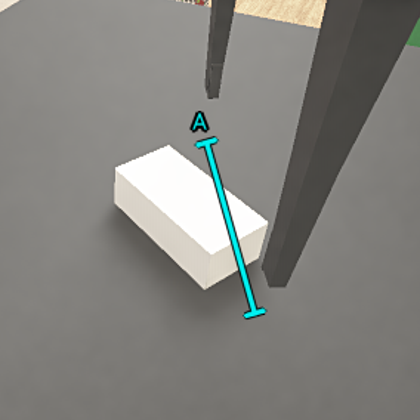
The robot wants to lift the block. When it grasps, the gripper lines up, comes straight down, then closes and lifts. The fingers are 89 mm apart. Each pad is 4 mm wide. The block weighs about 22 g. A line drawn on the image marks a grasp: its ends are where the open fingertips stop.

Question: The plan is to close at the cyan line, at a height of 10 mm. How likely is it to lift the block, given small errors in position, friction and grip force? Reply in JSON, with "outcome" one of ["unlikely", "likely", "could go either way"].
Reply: {"outcome": "unlikely"}
